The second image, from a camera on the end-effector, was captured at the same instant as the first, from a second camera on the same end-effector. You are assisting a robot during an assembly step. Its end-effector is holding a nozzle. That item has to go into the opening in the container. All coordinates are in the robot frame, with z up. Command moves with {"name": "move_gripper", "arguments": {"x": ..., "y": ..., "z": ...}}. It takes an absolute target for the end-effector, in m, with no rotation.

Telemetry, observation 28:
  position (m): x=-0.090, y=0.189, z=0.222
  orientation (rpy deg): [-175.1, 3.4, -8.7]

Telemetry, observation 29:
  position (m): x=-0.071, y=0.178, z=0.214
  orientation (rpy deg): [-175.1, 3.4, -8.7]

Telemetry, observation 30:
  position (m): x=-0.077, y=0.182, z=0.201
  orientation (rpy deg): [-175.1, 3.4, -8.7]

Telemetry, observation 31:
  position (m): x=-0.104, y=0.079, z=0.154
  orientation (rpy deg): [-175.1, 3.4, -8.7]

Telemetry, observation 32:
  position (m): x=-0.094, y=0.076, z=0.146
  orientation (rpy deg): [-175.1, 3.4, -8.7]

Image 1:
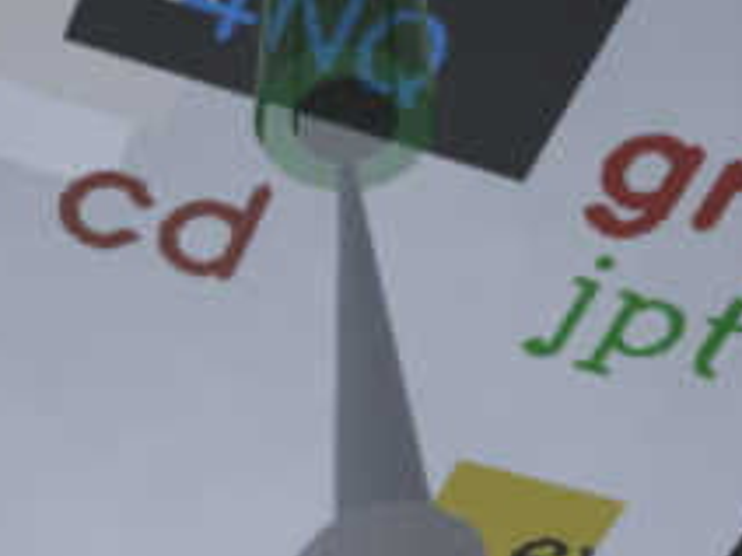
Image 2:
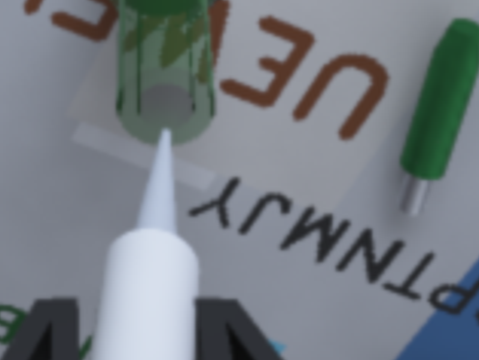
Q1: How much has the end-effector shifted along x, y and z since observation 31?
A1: x=0.010, y=-0.003, z=-0.008

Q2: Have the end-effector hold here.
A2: {"name": "move_gripper", "arguments": {"x": -0.094, "y": 0.076, "z": 0.146}}
